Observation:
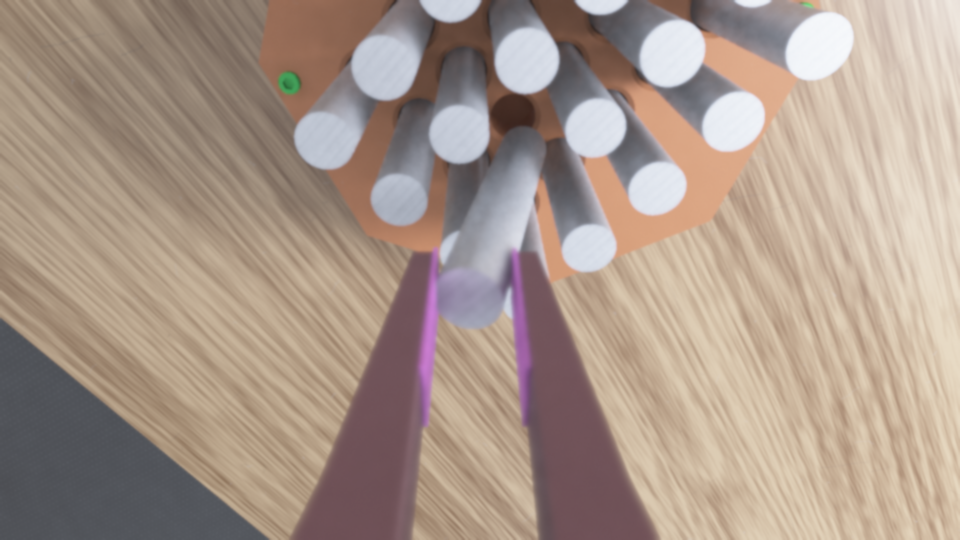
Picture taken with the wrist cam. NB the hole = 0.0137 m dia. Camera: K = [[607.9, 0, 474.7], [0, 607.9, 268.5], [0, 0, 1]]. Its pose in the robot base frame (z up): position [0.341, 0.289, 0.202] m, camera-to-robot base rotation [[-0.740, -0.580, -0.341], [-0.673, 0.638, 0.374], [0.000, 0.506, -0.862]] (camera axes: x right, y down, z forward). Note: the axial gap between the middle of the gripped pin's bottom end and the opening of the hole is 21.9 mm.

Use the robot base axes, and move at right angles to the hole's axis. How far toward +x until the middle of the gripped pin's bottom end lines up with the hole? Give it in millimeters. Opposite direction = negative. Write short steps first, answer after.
Move to the right ≈ -1.1 mm, along [-0.57, -0.82, 0.00]
Move away from the viewer ≈ -2.2 mm, along [-0.82, 0.57, 0.00]
x: -1.1 × -0.57 + -2.2 × -0.82 = 2.4 mm
Final answer: +2.4
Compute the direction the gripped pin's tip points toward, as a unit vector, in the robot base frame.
[-0.13, -0.14, -0.98]
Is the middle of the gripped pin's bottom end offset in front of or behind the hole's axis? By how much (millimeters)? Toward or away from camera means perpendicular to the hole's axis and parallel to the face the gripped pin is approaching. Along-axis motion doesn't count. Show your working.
Tip at (523, 148), hole at (513, 117)
Gap along the axis ≈ 21.9 mm
Pushed straight in, it lands at (518, 124)
Its miss has a component of 7.3 px away from the viewer
Scale that way ≈ 3.28 px/mm
Offset = 7.3 / 3.28 = 2.2 mm
Final answer: Behind, 2.2 mm
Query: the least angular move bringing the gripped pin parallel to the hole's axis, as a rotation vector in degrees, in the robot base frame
[8, -8, 0]
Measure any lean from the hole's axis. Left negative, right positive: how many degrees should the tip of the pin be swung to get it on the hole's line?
-11°
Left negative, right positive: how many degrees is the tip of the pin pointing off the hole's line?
11°
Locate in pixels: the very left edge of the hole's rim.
(490, 122)
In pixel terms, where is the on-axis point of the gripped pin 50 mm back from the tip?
(491, 234)
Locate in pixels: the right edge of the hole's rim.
(535, 112)
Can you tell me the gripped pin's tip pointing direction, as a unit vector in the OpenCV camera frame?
[0.19, -0.51, 0.84]
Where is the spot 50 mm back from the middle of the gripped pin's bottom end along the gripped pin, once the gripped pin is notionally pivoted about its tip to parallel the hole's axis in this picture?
(540, 233)
